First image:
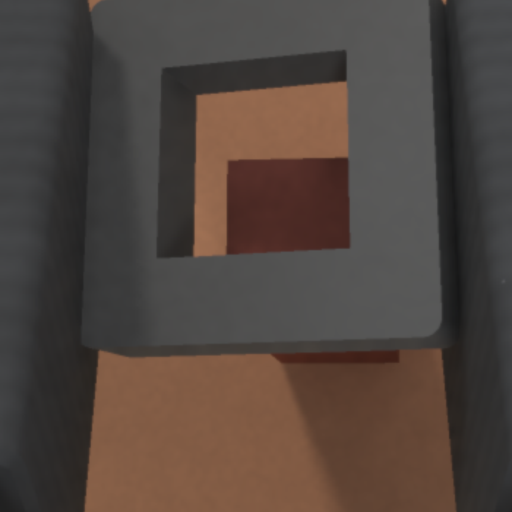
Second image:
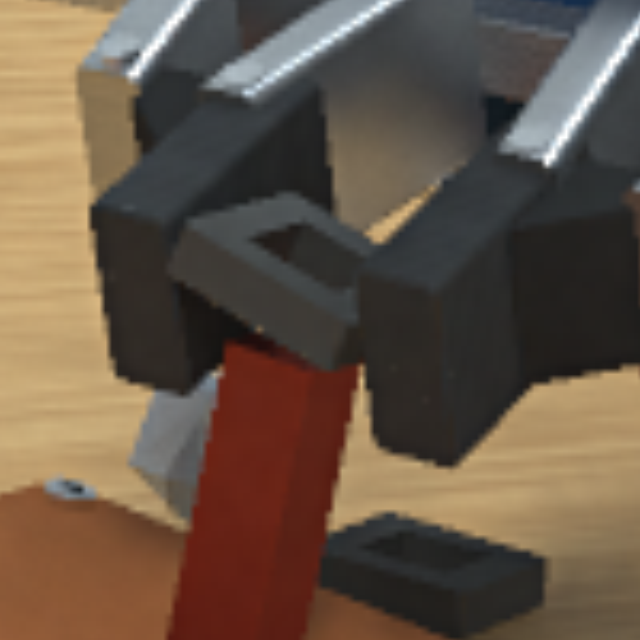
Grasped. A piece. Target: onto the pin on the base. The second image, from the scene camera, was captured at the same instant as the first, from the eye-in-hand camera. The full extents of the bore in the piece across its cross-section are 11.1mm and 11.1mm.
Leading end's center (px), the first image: (282, 176)
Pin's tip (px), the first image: (305, 236)
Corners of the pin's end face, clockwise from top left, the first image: (227, 160), (383, 156), (387, 316), (225, 318)
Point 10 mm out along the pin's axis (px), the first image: (290, 205)
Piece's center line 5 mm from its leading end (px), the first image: (256, 157)
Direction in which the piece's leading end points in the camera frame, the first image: [0.32, 0.32, 0.89]
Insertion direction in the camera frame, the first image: [0.13, 0.31, 0.94]
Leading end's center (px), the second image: (299, 306)
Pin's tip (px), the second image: (295, 349)
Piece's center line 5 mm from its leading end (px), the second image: (316, 263)
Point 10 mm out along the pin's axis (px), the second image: (314, 256)
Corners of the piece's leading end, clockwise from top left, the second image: (161, 272), (272, 240), (436, 340), (327, 375)
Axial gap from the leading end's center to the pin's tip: 5.4 mm
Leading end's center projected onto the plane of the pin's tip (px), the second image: (288, 356)
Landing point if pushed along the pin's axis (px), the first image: (291, 194)
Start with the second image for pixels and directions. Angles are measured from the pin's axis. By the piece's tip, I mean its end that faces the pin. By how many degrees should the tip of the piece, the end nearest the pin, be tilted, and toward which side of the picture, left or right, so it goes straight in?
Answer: 10° to the right
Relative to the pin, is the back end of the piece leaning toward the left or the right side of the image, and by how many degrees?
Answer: Toward the right side, 10 degrees
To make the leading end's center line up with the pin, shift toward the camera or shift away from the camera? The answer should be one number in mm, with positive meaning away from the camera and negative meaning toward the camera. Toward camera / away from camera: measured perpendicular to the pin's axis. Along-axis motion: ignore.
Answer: 2.8
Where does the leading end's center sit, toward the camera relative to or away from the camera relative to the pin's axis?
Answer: Toward
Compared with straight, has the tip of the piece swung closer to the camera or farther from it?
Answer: farther
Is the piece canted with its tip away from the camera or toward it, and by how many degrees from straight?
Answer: Tip away from the camera, 6°
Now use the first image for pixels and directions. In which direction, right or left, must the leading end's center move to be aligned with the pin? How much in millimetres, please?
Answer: Right, 0.9 mm
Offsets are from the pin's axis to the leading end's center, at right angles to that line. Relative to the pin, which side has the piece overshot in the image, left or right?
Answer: Left
